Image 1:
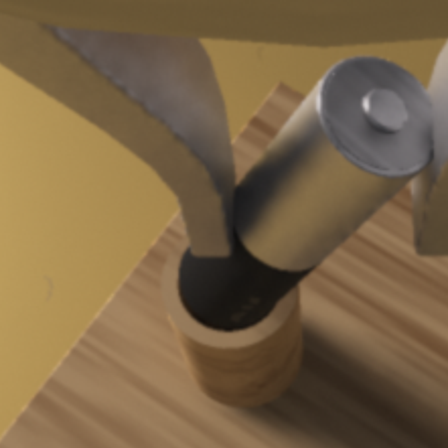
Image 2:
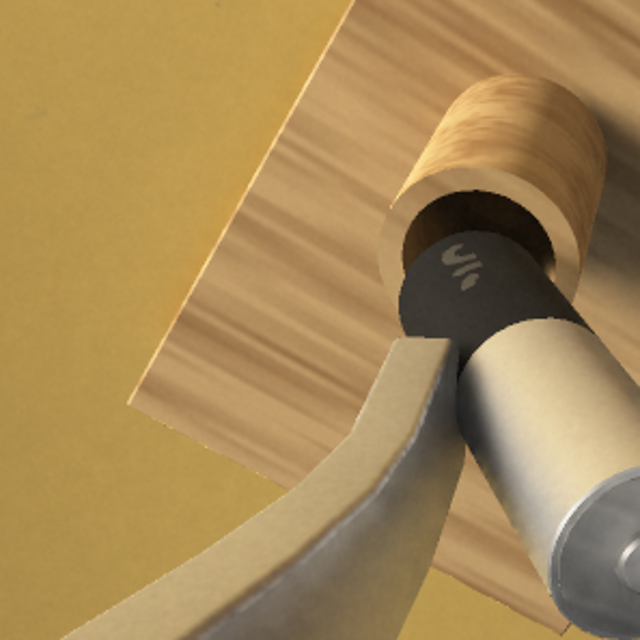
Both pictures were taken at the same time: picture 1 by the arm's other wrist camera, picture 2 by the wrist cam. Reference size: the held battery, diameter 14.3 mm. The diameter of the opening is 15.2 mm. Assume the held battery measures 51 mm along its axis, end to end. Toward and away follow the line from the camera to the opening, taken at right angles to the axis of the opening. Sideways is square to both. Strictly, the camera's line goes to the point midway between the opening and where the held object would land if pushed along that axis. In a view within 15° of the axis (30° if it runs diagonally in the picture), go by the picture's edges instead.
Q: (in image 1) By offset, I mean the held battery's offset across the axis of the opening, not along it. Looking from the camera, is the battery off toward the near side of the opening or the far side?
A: Near side
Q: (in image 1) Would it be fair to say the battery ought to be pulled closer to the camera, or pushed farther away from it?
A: pushed
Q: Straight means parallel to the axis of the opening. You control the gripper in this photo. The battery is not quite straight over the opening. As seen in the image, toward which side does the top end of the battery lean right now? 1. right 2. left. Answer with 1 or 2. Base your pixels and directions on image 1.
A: 1
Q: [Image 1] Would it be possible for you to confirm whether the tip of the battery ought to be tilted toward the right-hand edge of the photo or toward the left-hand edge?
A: It ought to be tilted toward the right-hand edge.
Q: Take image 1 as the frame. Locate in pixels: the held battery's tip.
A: (226, 280)
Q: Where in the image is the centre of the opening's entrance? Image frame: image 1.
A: (230, 282)
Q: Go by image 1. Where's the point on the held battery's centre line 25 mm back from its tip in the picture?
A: (292, 209)
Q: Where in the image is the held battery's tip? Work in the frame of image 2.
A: (471, 299)
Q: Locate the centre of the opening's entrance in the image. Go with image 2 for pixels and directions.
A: (479, 262)
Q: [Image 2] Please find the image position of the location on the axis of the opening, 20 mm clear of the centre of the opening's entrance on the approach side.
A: (443, 349)
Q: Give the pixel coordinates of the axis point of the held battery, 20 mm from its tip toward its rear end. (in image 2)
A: (528, 383)
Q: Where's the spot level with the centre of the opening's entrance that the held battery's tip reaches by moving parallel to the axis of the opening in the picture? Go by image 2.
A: (480, 278)
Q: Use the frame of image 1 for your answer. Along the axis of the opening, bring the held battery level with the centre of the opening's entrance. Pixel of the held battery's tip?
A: (229, 293)
